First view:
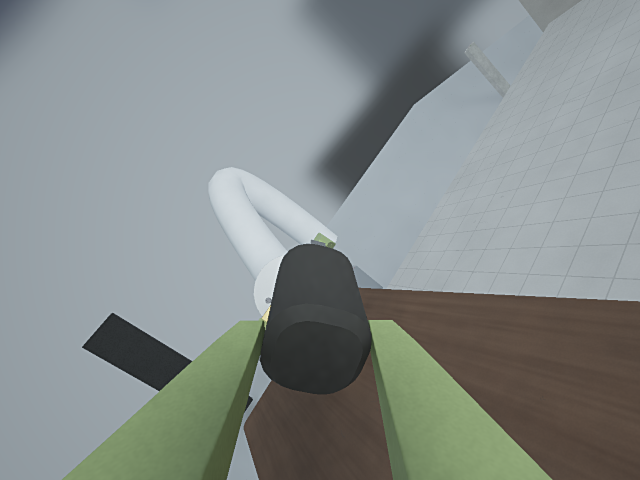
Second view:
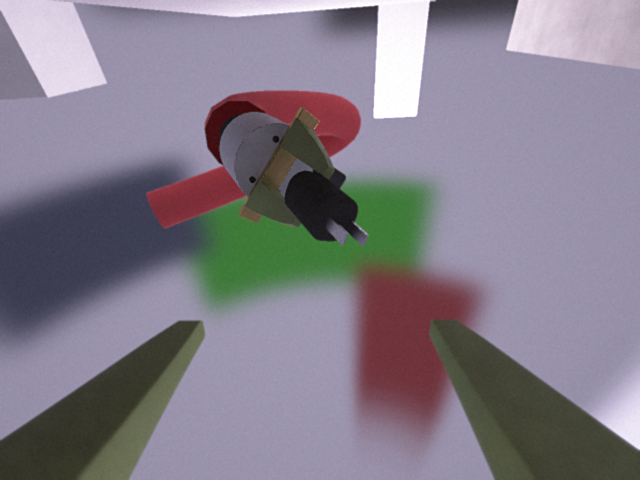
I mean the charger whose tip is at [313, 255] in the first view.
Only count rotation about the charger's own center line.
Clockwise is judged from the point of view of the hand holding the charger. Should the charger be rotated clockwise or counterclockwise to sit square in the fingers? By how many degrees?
17 degrees counterclockwise

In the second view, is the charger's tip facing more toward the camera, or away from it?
Toward

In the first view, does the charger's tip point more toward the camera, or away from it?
Away
